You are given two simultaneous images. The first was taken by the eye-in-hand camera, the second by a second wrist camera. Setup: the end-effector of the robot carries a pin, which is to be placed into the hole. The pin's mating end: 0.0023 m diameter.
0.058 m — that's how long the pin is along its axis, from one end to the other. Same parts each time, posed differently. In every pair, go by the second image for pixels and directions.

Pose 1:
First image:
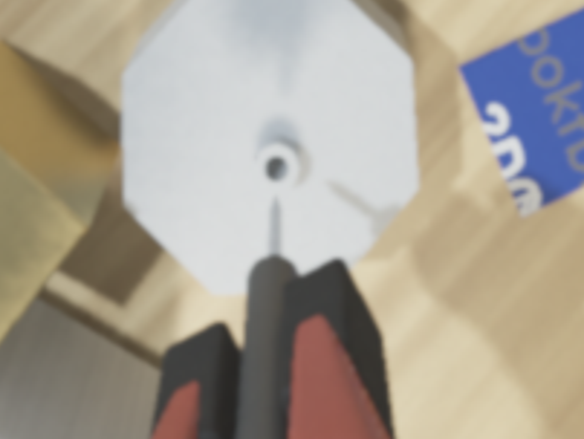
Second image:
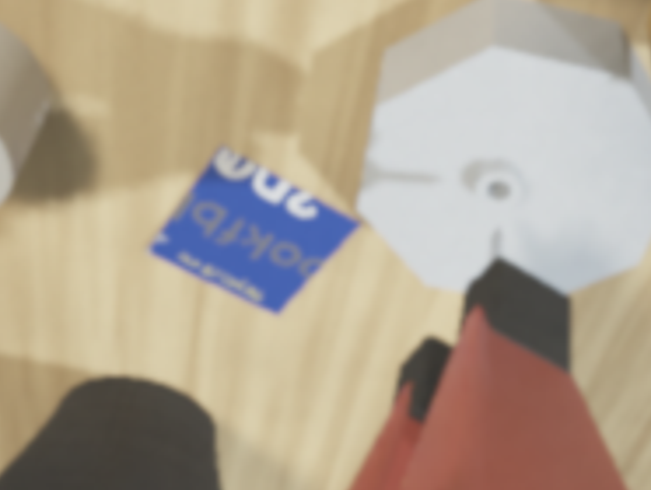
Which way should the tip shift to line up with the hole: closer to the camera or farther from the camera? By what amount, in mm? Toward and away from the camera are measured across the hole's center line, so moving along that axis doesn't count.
closer, 0.2 mm
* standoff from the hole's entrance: 9.5 mm

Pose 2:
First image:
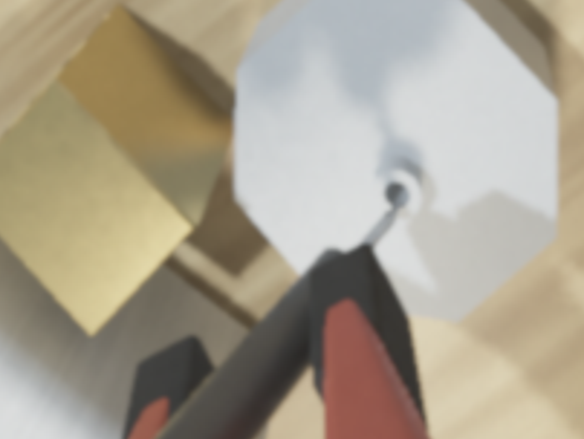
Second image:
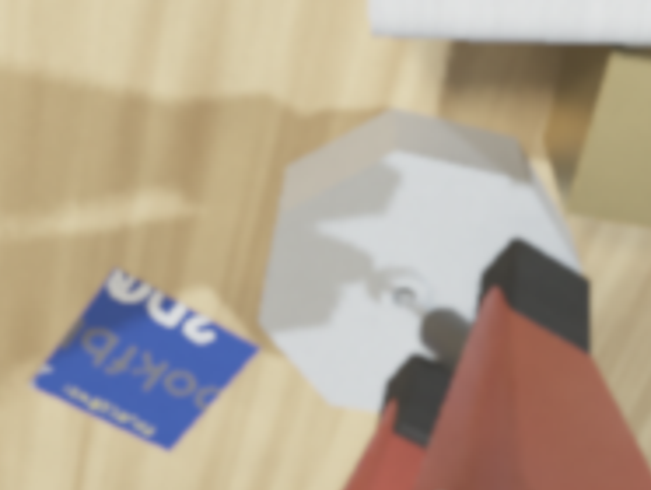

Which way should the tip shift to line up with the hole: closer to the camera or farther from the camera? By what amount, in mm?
farther, 1.3 mm
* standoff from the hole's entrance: 0.2 mm

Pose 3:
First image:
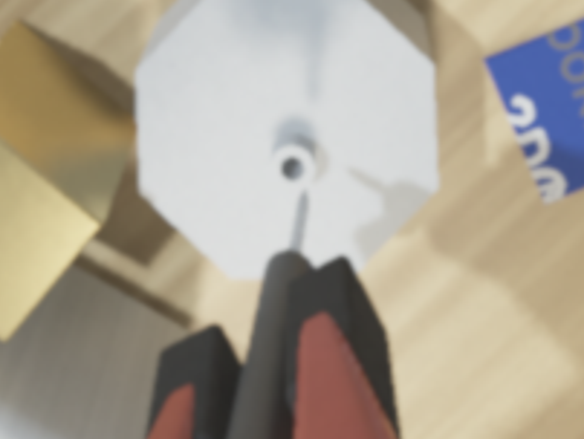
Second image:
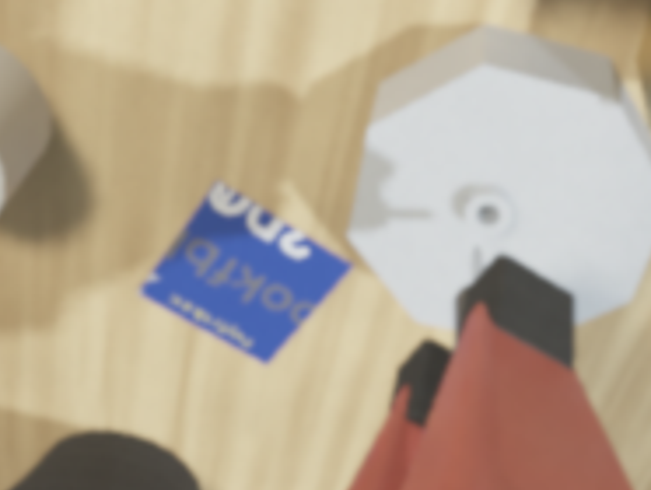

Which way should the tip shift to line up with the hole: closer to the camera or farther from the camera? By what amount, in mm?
closer, 2.3 mm
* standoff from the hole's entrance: 6.3 mm

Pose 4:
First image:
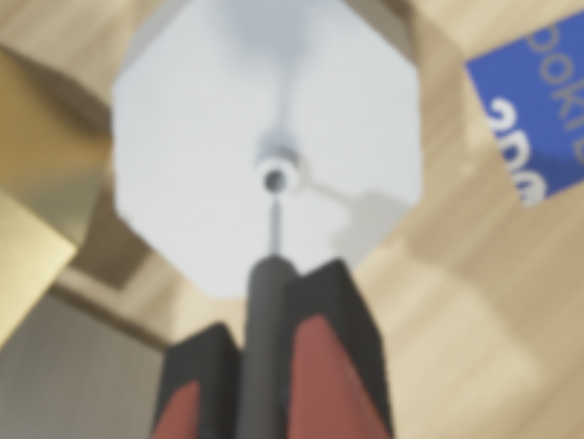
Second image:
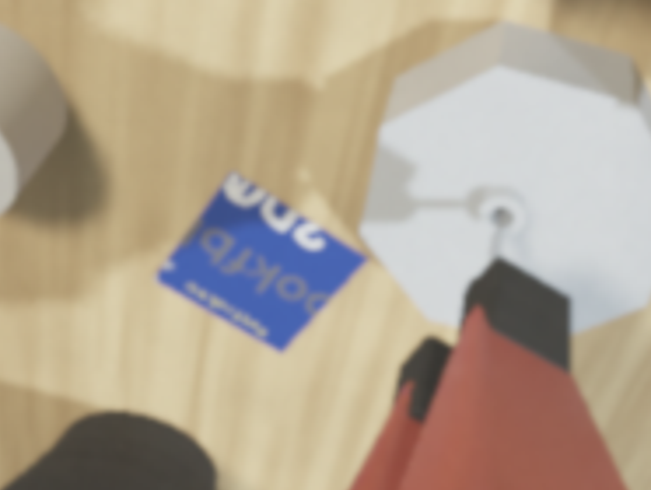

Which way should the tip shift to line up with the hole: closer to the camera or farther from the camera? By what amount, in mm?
farther, 0.2 mm
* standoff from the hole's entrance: 3.2 mm

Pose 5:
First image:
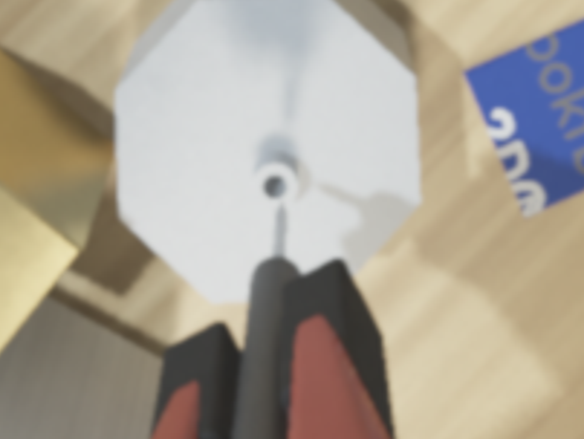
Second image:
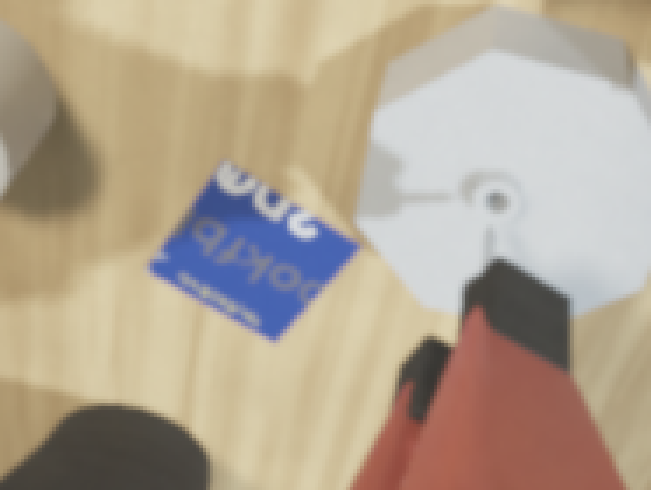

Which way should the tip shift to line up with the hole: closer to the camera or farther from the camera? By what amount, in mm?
closer, 1.4 mm
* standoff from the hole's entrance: 5.0 mm
